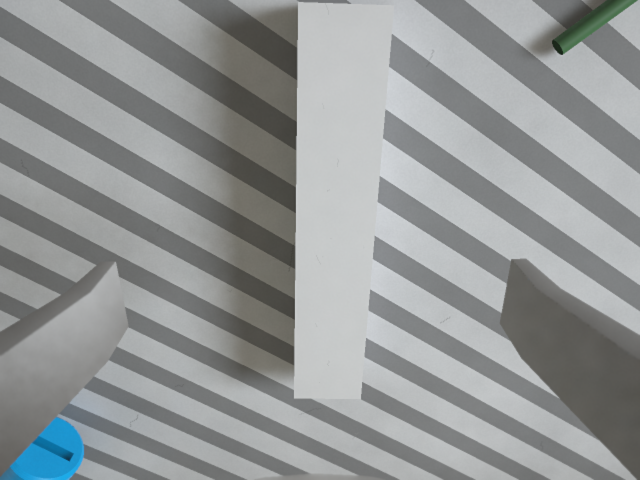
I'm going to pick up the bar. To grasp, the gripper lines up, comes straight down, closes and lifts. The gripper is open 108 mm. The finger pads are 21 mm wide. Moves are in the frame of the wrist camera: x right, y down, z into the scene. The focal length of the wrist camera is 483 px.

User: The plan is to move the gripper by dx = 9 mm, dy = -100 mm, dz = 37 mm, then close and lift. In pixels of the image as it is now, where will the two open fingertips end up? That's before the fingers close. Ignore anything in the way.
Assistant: (190, 2) and (491, 2)

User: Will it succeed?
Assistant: Yes

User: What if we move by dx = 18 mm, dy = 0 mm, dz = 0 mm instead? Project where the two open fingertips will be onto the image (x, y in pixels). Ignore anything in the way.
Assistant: (187, 295) and (570, 292)

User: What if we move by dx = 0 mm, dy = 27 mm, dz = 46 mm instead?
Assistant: (172, 353) and (458, 351)

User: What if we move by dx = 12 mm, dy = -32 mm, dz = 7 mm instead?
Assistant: (172, 182) and (537, 180)
